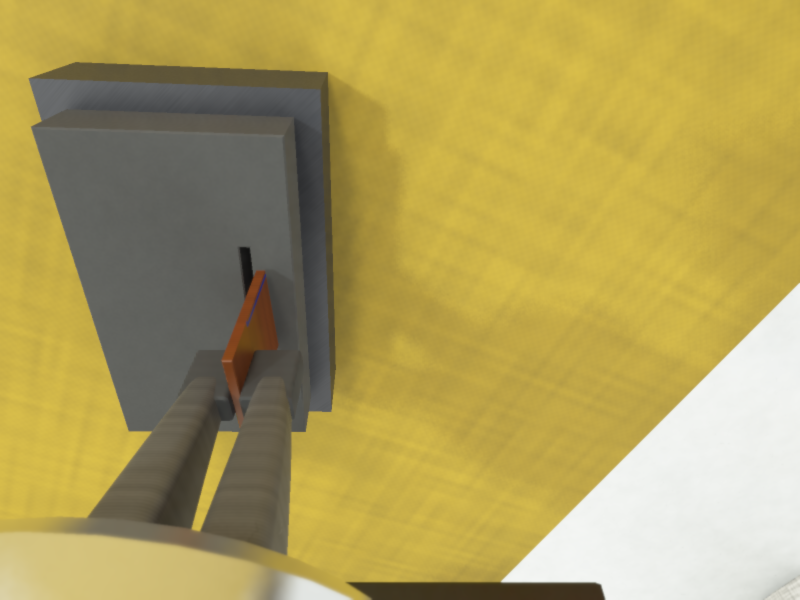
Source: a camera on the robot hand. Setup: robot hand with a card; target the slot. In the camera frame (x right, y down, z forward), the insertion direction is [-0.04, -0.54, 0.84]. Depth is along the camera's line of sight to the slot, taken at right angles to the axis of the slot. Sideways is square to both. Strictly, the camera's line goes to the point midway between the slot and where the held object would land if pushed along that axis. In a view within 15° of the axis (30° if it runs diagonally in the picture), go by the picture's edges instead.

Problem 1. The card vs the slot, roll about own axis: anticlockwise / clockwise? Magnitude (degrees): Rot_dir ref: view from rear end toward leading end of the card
3° anticlockwise
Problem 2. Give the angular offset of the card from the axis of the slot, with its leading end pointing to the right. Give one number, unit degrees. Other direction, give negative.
0
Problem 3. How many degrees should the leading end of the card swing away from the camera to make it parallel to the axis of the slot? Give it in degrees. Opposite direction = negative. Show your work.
Leading end at (268, 309)
30 mm back along its center line: (240, 396)
If it were straight, that would be at (243, 388)
The difference has a component of 8.8 px further from the camera
At about 3.55 px/mm, that's 8.8 / 3.55 = 2.5 mm
Its rear end leans asin(2.5 / 30) = 5° that way, so its leading end points nearer to the camera
Final answer: 5
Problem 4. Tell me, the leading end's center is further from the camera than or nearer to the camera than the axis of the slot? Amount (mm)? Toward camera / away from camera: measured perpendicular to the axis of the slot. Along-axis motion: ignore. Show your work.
Leading end at (268, 309), slot at (249, 291)
Gap along the axis ≈ 1.0 mm
Pushed straight in, it lands at (268, 306)
Its miss has a component of 9.0 px further from the camera
Scale that way ≈ 3.25 px/mm
Offset = 9.0 / 3.25 = 2.8 mm
Final answer: 2.8 mm further
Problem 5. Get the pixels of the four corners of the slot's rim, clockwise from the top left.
(239, 247), (249, 247), (259, 330), (249, 330)
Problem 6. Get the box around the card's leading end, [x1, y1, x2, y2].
[256, 269, 278, 344]
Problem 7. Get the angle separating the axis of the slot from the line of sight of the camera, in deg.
34
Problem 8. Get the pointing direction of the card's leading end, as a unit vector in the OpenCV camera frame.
[0.00, -0.60, 0.80]
